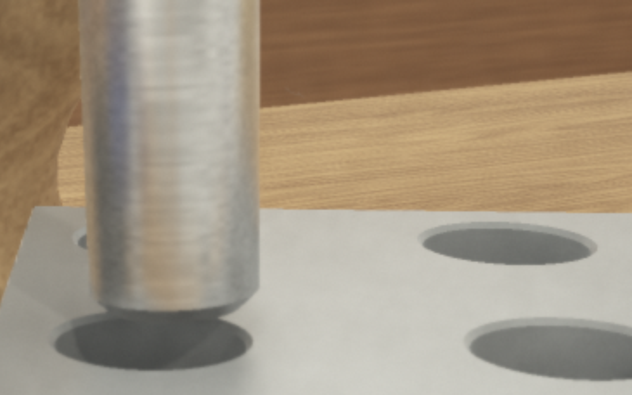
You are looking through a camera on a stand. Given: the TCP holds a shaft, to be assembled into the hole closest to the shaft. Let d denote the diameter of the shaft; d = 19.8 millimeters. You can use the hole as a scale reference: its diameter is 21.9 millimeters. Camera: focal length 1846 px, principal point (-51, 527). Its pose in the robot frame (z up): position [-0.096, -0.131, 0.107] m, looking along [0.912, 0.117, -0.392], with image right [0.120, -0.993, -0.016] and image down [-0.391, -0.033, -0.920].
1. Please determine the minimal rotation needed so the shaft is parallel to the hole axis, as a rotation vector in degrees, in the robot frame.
[3, -1, 0]

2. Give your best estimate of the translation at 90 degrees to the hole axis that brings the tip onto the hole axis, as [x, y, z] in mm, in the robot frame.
[-4.9, 2.6, 0.0]

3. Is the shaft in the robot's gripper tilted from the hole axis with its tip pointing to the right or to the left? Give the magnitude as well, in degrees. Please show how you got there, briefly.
Tip at (174, 304)
30 mm back along its center line: (169, 40)
If it were straight, that would be at (182, 40)
The difference has a component of 13.6 px to the left
At about 9.14 px/mm, that's 13.6 / 9.14 = 1.5 mm
Its top leans asin(1.5 / 30) = 3° that way, so its tip points to the right
So: right, 3°

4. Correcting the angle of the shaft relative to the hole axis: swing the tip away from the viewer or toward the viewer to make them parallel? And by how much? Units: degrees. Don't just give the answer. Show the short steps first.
If it were straight, the shaft would be seen about 74° from end-on
It's seen about 75° from end-on
Its top leans 75 - 74 = 1° away from the viewer, so its tip points toward the viewer
So: away, 1°

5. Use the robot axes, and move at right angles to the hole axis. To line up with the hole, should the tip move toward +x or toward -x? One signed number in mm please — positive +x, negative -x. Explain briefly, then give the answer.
Move to the right ≈ -2.7 mm, along [0.01, -1.00, 0.00]
Move away from the viewer ≈ -4.9 mm, along [1.00, 0.01, 0.00]
x: -2.7 × 0.01 + -4.9 × 1.0 = -4.9 mm
So: -4.9

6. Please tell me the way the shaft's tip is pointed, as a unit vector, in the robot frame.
[-0.02, -0.05, -1.00]

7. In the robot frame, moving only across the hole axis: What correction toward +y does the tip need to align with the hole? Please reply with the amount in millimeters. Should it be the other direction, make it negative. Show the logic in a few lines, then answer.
Move to the right ≈ -2.7 mm, along [0.01, -1.00, 0.00]
Move away from the viewer ≈ -4.9 mm, along [1.00, 0.01, 0.00]
y: -2.7 × -1.0 + -4.9 × 0.01 = 2.7 mm
So: 2.7

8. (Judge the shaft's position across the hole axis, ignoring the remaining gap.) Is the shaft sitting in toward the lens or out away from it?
out

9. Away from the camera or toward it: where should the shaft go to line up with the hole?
Toward it

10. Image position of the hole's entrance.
(149, 338)

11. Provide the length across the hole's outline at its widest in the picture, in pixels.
191 px

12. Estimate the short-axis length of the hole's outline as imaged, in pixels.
57 px

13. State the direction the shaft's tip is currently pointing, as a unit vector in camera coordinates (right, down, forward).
[0.06, 0.93, 0.37]

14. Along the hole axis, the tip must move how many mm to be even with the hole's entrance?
2.6 mm

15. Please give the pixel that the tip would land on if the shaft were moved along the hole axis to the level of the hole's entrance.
(173, 326)
